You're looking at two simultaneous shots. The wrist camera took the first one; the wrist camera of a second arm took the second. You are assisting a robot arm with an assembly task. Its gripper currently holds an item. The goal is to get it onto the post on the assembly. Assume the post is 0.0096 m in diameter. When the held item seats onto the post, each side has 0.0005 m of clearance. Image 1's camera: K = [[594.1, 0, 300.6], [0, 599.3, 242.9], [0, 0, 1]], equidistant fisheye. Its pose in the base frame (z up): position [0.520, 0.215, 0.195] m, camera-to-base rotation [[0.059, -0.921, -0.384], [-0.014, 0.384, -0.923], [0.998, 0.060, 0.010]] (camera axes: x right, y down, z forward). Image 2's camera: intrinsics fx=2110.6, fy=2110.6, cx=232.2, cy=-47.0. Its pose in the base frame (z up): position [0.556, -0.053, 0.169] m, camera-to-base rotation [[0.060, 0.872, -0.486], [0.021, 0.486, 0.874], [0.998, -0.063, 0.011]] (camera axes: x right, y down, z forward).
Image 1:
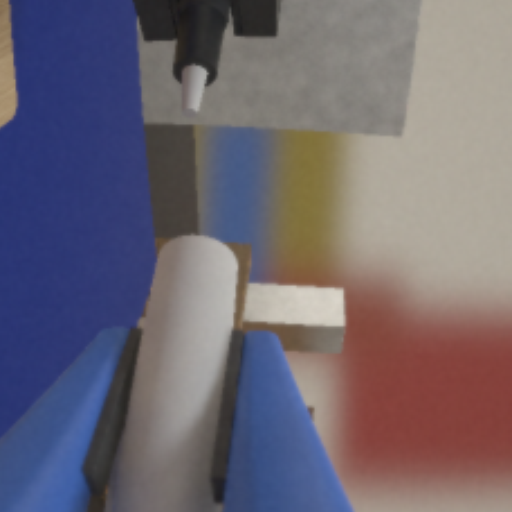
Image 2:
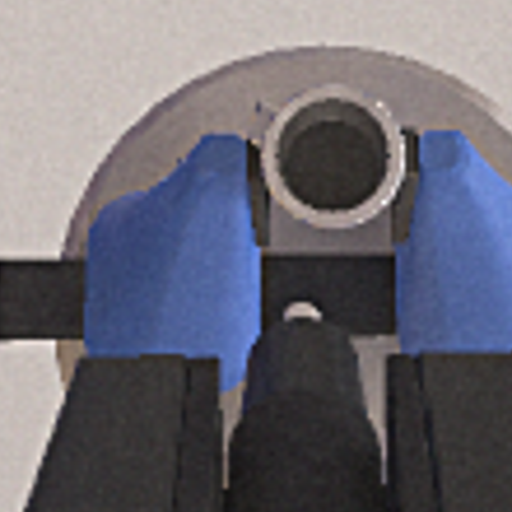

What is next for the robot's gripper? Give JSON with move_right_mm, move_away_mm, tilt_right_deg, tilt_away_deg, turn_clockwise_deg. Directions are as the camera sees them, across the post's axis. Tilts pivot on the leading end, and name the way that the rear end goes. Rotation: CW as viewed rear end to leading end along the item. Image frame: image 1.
{"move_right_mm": -4.0, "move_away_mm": -3.9, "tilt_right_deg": 4, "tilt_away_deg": 20, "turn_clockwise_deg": 0}
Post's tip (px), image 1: [189, 113]
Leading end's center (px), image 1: [197, 263]
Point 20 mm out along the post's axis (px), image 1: [178, 211]
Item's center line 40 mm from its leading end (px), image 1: [168, 495]
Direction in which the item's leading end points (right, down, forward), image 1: [-0.01, -0.70, 0.72]
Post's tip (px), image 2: [301, 319]
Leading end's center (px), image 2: [332, 155]
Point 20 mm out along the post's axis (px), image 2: [300, 230]
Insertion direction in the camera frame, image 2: [-0.02, 0.23, -0.97]
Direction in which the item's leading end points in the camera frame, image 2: [-0.04, -0.13, -0.99]
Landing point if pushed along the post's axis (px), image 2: [340, 264]
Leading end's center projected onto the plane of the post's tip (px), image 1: [209, 127]
